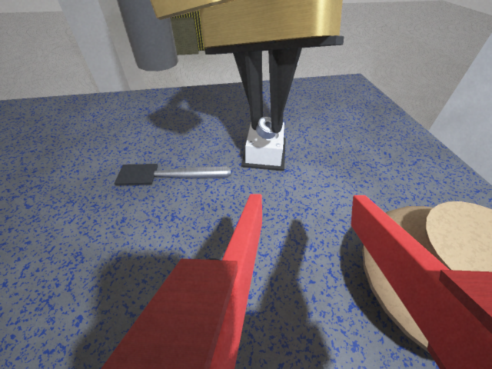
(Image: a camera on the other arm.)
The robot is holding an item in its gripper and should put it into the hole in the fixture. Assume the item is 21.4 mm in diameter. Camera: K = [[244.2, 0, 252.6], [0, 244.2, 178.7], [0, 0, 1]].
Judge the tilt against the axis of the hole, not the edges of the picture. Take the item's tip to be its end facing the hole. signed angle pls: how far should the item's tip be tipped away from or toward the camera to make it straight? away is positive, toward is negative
-9°
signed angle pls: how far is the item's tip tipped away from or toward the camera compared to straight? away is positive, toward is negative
+9°
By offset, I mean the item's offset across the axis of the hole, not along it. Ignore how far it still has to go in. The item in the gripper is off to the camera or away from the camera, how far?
To the camera, 28.2 mm.
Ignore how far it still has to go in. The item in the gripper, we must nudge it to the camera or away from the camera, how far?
Away from the camera, 28.2 mm.
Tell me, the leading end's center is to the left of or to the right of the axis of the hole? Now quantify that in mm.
4.6 mm left
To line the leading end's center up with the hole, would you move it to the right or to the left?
right
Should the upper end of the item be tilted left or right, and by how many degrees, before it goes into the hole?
Left, 15 degrees
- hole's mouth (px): x=269, y=134
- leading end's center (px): x=265, y=131
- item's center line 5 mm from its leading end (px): x=267, y=127
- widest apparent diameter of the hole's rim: 19 px
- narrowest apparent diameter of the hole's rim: 11 px
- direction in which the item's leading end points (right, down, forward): [-0.26, 0.53, 0.80]
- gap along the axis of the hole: 24.4 mm
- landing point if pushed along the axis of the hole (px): x=264, y=149
